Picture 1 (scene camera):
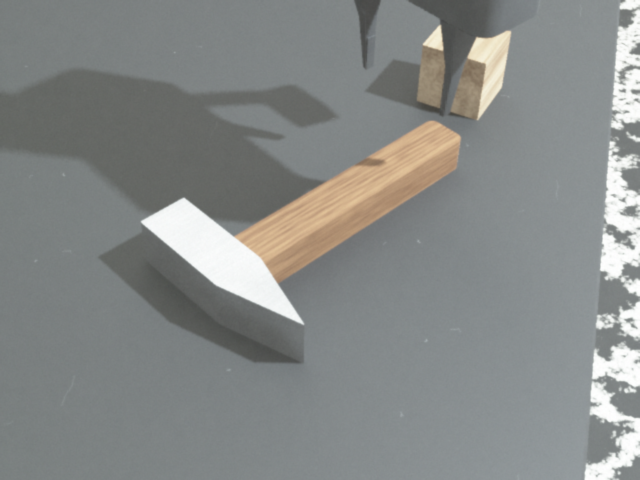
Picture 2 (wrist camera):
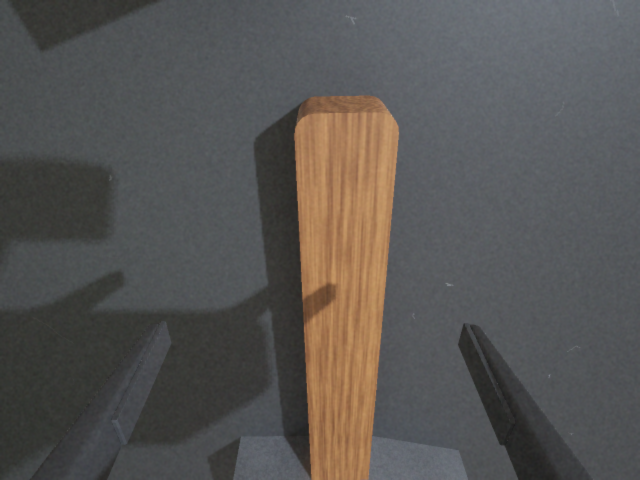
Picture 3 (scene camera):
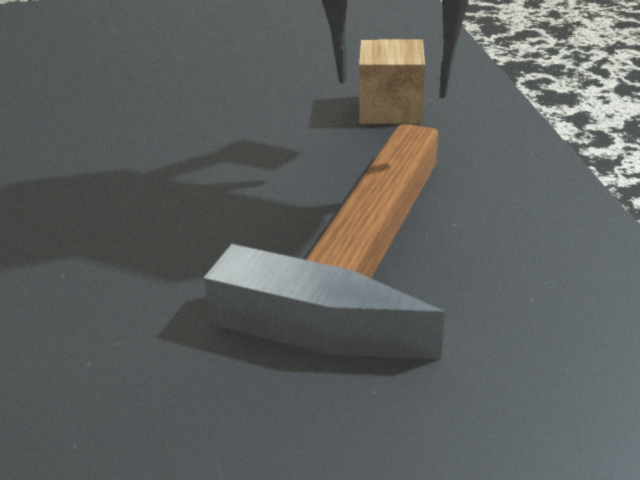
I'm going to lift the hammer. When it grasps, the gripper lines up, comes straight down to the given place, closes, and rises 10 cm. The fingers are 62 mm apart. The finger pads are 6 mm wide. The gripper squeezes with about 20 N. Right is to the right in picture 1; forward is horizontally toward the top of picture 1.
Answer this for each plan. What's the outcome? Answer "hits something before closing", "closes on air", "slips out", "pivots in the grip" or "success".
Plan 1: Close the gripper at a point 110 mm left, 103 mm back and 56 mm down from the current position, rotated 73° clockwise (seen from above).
success
